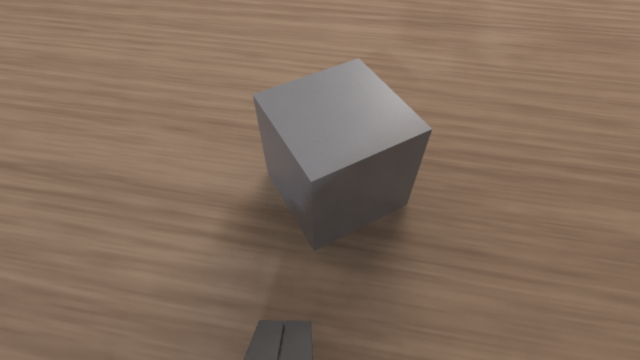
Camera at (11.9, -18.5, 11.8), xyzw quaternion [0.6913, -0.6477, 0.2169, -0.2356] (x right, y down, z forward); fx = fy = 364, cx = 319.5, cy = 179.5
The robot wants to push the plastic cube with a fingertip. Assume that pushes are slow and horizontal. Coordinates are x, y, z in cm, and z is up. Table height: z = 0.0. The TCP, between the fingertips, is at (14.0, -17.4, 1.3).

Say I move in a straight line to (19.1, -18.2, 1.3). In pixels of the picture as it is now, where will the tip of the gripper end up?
(327, 197)

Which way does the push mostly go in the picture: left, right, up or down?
up

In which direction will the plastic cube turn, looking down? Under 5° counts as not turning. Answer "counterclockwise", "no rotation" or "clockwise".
no rotation

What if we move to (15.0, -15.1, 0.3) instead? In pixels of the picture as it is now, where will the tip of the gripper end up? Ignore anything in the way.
(219, 321)

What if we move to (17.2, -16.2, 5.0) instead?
(240, 170)
